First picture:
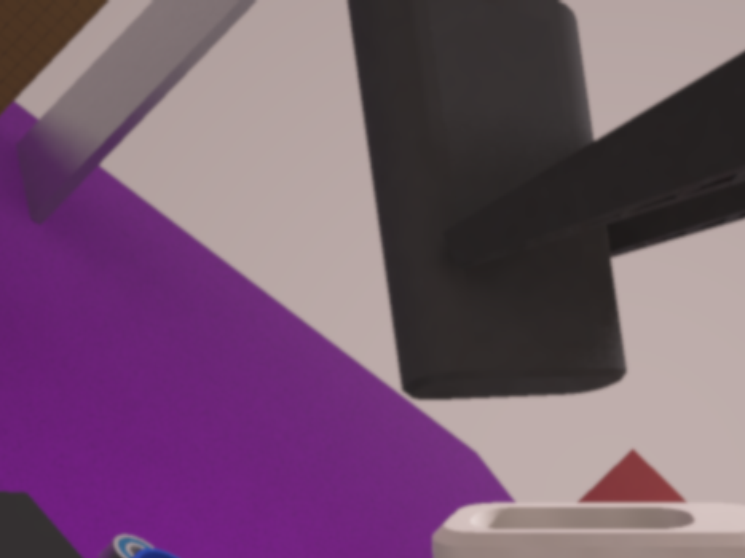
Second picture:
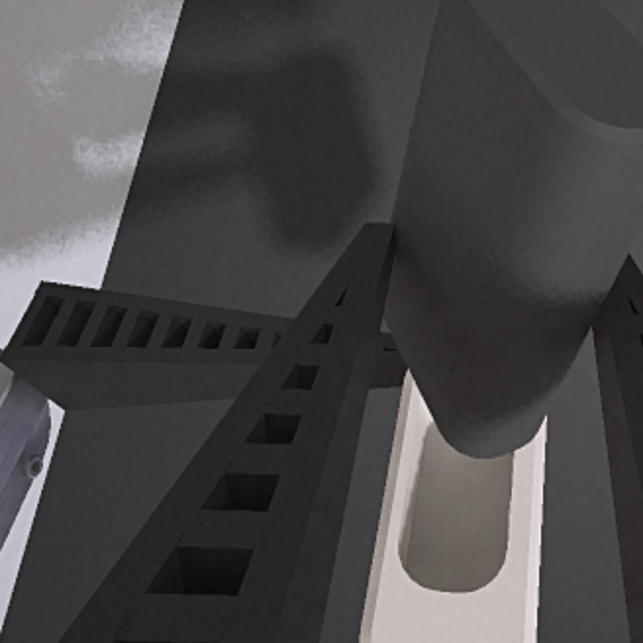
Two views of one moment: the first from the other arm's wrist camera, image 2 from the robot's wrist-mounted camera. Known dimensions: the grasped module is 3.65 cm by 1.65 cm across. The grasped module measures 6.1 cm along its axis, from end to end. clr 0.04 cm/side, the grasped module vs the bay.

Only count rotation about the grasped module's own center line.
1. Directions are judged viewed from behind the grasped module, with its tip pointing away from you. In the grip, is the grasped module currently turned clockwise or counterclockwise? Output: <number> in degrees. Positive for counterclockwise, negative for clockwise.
29.4

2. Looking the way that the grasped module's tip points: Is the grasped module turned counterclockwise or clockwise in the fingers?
Counterclockwise
